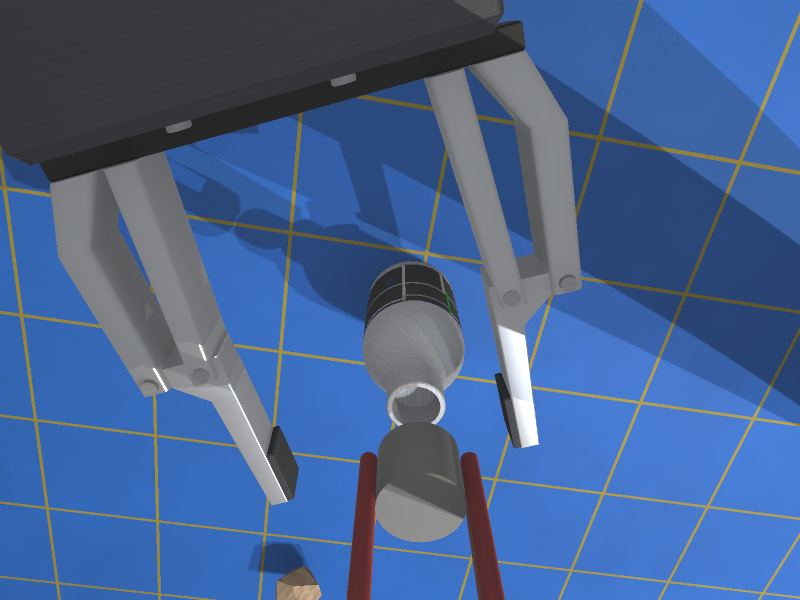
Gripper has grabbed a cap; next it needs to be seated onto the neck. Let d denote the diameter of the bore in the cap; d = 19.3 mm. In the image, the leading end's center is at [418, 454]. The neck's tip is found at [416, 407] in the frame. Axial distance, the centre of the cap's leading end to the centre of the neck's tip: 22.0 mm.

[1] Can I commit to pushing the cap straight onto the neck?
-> Yes. It's lined up and straight, so push it straight on.
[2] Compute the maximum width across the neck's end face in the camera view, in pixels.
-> 59
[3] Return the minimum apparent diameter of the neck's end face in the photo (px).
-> 49
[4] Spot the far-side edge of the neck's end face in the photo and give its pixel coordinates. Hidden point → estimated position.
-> [417, 431]
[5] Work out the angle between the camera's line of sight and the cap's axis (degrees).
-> 40
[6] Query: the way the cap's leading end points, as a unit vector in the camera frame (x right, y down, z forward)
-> [0.00, -0.41, 0.91]
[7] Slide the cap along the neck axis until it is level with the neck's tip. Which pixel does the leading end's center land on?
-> [416, 407]
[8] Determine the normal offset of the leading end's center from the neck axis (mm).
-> 0
